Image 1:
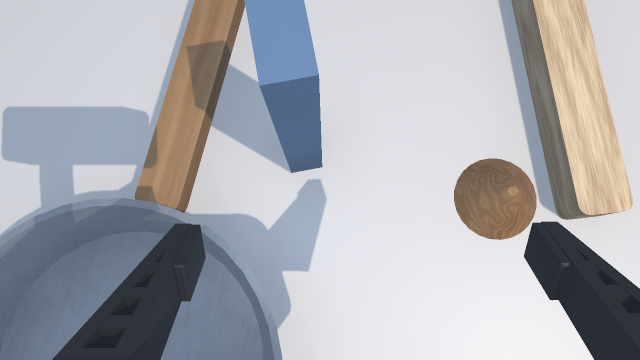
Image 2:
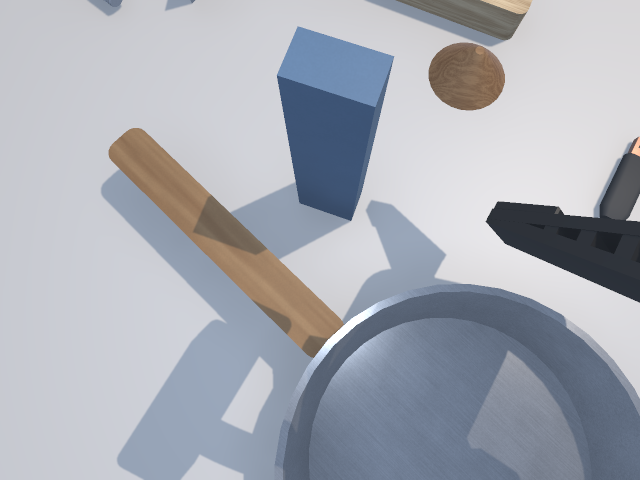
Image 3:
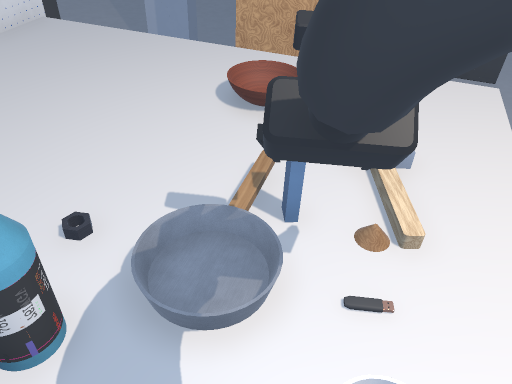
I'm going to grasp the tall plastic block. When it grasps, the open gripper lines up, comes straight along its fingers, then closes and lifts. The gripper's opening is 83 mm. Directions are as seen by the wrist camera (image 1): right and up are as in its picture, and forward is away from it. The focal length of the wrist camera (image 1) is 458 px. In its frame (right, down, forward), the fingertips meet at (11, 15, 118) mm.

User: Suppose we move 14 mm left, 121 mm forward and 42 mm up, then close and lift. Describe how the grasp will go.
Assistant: It's held firmly, and lifts cleanly.

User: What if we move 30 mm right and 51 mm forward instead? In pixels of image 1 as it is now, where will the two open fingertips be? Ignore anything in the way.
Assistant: (319, 222) and (546, 221)

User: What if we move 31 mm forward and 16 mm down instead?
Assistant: (227, 276) and (484, 275)

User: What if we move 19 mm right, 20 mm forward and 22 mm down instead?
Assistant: (282, 305) and (559, 304)

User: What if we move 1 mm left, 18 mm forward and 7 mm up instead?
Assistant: (216, 208) and (496, 206)

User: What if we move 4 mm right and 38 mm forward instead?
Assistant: (244, 225) and (488, 223)

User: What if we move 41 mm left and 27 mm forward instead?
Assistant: (97, 229) and (359, 228)
